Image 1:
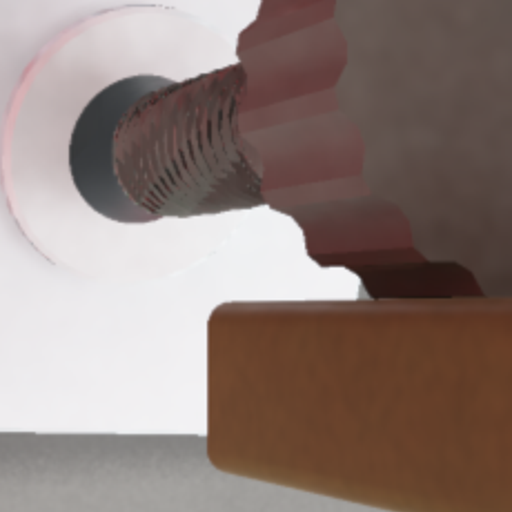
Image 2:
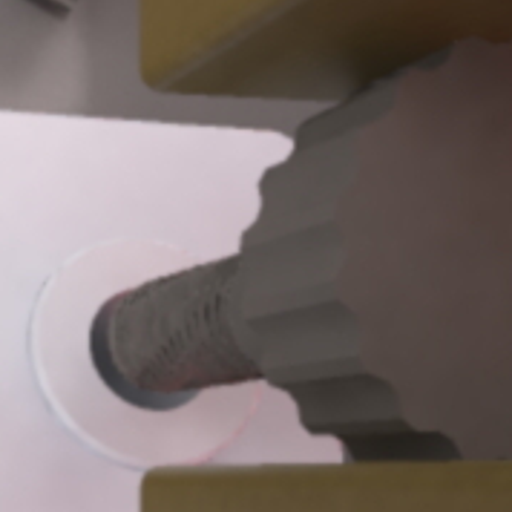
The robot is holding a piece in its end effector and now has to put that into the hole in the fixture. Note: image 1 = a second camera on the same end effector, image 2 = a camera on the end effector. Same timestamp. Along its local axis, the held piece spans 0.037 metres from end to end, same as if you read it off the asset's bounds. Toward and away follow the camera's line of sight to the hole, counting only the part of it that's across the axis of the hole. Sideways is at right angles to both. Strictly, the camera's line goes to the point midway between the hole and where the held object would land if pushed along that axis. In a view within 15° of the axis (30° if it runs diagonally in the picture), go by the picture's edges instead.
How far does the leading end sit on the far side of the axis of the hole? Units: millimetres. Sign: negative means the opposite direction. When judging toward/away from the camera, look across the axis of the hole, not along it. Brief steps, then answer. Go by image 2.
Image 2: leading end at (158, 337), hole at (150, 348)
Image 1: leading end at (170, 154), hole at (141, 150)
Let g be the gap along the axis, d the offset away from image 2's camera, and s the offset downward in image 2
s ≈ -0.3 mm
In image 2 it looks 0.9 mm out along the axis: 0.53 g + 0.85 d = 0.9
In image 1 it looks 1.7 mm out along the axis: 0.4 g - 0.5 d - 0.77 s = 1.7
Solving: g = 2.8 mm, d = -0.7 mm
Answer: -0.7

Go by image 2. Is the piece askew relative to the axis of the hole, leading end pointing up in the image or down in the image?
Up

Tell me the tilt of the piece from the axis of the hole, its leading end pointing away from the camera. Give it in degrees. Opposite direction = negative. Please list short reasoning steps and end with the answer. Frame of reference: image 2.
Leading end at (158, 337)
30 mm back along its center line: (437, 274)
If it were straight, that would be at (427, 119)
The difference has a component of 79.4 px closer to the camera
At about 16.8 px/mm, that's 79.4 / 16.8 = 4.7 mm
Its back end leans asin(4.7 / 30) = 9° that way, so its leading end points farther from the camera
Answer: 9
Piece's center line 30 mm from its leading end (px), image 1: (464, 81)
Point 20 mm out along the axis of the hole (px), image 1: (288, 212)
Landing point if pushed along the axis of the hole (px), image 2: (141, 351)
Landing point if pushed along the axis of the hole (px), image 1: (152, 147)

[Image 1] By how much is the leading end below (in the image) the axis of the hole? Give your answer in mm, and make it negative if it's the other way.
-0.5

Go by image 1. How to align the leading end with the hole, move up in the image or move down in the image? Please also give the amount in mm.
Down, 0.5 mm
